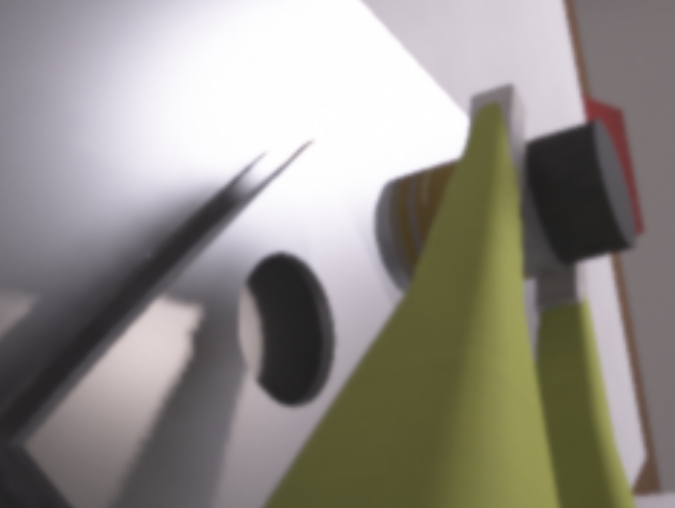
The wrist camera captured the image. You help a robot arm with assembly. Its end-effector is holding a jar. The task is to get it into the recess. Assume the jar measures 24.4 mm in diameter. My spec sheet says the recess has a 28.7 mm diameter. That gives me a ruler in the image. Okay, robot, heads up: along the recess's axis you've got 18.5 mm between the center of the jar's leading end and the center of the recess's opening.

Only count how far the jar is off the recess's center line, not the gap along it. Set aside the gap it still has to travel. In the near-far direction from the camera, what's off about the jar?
It's too far from the camera.

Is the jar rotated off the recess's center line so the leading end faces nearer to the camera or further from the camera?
nearer

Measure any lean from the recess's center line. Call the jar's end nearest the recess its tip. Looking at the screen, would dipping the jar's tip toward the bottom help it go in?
No

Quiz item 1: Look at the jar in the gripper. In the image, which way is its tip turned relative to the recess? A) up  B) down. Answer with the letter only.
B

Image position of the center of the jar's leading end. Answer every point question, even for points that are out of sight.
[401, 243]

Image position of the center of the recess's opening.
[290, 329]

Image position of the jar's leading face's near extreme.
[375, 243]

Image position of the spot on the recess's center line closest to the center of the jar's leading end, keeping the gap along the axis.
[375, 321]

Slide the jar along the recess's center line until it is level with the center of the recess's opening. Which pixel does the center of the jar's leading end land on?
[322, 255]

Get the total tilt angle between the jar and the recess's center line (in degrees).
6°
